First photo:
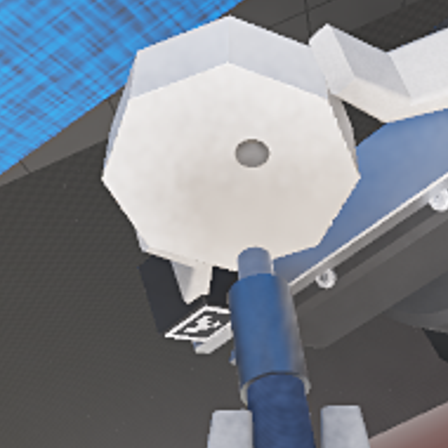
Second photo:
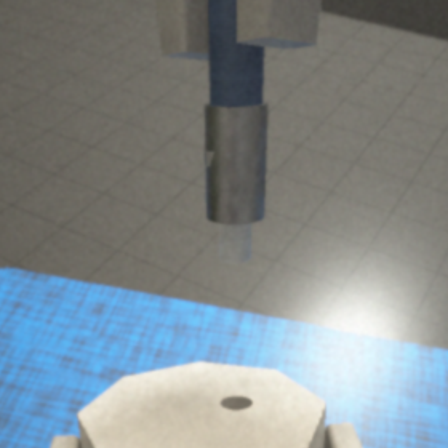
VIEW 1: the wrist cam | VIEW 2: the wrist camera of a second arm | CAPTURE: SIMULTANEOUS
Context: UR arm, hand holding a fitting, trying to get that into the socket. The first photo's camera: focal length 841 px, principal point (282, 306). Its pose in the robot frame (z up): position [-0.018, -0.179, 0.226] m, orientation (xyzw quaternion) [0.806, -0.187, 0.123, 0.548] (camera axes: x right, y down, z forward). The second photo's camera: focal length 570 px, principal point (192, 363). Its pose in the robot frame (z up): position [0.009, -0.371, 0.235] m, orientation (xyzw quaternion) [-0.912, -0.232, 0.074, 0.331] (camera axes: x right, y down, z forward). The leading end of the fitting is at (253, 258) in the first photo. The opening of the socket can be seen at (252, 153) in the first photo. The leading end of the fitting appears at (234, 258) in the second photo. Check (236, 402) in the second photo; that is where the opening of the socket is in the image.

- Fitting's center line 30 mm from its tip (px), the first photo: (280, 423)
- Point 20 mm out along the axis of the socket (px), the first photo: (252, 227)
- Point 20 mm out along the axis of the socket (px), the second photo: (234, 302)
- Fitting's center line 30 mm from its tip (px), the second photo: (236, 65)
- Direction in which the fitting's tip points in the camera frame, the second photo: [0.03, 0.87, 0.50]
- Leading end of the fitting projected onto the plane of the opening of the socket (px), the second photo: (238, 402)
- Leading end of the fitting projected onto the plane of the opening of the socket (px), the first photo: (252, 151)
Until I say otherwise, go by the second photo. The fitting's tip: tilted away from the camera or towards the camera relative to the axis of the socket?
Away
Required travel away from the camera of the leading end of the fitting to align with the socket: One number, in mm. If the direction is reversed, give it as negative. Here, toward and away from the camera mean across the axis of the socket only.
-0.3
